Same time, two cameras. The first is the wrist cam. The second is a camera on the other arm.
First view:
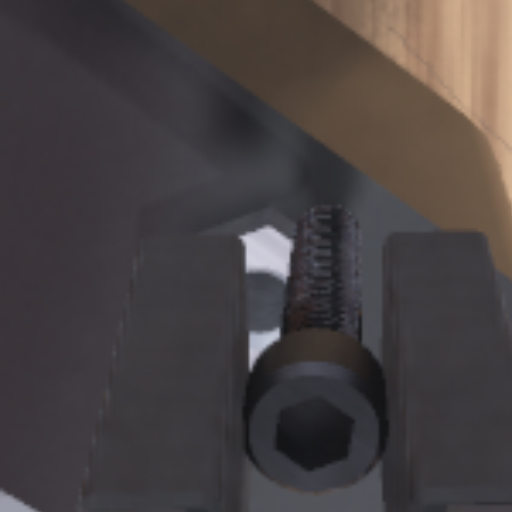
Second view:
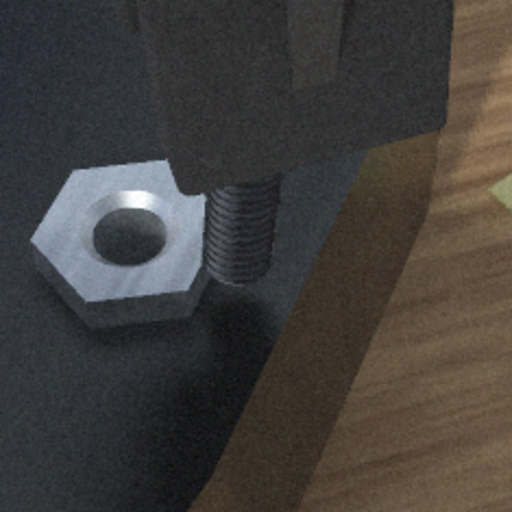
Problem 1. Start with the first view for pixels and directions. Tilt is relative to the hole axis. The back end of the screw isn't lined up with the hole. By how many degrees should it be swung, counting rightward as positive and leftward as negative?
+2°
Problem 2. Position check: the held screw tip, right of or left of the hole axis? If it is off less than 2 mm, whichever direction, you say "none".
right
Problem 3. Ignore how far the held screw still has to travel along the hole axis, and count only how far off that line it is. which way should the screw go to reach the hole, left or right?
left
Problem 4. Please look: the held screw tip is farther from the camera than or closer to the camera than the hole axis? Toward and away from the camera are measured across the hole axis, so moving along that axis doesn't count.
closer
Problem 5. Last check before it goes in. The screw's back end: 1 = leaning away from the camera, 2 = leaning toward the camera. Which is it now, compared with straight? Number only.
2
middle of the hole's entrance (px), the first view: x=257, y=308
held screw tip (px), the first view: x=327, y=234
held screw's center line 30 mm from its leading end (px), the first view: x=315, y=417
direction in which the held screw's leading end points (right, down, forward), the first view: [0.02, -0.26, 0.97]
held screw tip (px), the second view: x=236, y=261
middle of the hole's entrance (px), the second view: x=128, y=228
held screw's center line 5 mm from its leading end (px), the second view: x=240, y=221
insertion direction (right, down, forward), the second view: [0.02, 0.60, 0.80]
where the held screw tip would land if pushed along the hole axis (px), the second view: x=236, y=264
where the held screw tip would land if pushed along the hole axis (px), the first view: x=327, y=231
